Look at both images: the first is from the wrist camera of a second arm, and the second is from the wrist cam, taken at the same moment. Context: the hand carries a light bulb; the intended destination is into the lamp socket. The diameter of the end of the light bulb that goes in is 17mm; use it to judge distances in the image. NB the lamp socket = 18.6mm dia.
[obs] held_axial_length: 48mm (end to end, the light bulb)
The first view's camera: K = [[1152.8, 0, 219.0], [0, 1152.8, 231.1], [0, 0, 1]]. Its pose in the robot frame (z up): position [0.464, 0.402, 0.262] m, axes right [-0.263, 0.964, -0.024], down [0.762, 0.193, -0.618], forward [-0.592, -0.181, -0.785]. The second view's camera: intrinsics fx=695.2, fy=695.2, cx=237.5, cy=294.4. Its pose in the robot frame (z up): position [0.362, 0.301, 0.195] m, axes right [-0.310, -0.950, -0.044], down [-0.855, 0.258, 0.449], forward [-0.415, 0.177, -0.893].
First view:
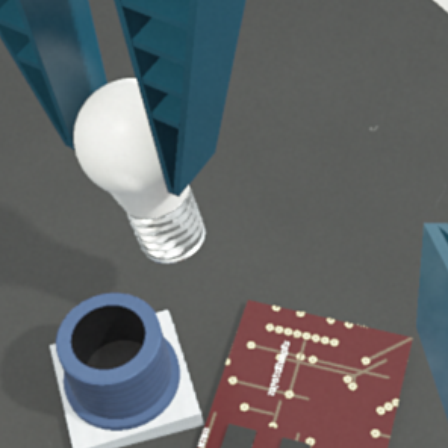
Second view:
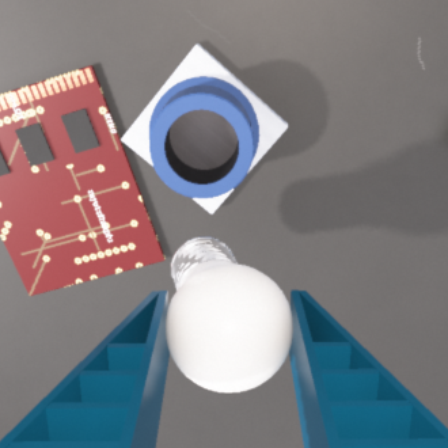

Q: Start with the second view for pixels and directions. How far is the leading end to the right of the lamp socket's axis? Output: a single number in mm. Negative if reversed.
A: 3.9
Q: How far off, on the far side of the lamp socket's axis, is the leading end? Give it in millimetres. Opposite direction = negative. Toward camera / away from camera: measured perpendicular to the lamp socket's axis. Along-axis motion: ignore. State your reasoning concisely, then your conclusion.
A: The second view: leading end at (202, 265), lamp socket at (201, 147)
The first view: leading end at (174, 240), lamp socket at (108, 336)
Let g be the gap along the axis, d the offset away from the second view's camera, and s the offset to the right in the second view
s ≈ 3.9 mm
In the second view it looks 29.3 mm out along the axis: 0.19 g + 0.98 d - 0.06 s = 29.3
In the first view it looks 17.1 mm out along the axis: 0.55 g + 0.4 d + 0.73 s = 17.1
Solving: g = 4.7 mm, d = 29.2 mm
Answer: 29.2
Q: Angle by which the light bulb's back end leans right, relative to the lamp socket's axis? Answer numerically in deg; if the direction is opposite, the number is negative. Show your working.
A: Leading end at (202, 265)
30 mm back along its center line: (225, 317)
If it were straight, that would be at (197, 313)
The difference has a component of 27.5 px right
At about 4.55 px/mm, that's 27.5 / 4.55 = 6.0 mm
Its back end leans asin(6.0 / 30) = 12° that way, so its leading end points left
Answer: 12
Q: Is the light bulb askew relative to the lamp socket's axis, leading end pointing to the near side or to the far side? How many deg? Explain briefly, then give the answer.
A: Leading end at (202, 265)
30 mm back along its center line: (225, 317)
If it were straight, that would be at (197, 313)
The difference has a component of 1.9 px to the far side
At about 4.14 px/mm, that's 1.9 / 4.14 = 0.5 mm
Its back end leans asin(0.5 / 30) = 1° that way, so its leading end points to the near side
Answer: near side, 1 degree
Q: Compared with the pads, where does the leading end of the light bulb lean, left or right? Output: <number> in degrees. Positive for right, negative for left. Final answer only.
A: -11
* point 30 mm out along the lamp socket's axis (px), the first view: (83, 266)
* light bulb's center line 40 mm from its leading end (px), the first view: (126, 121)
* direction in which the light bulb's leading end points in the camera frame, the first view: [0.25, 0.69, 0.68]
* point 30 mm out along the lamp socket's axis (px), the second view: (196, 175)
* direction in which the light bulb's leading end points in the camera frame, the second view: [-0.21, -0.42, 0.88]
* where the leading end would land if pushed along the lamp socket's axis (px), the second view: (203, 259)
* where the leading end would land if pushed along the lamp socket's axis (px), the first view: (176, 250)
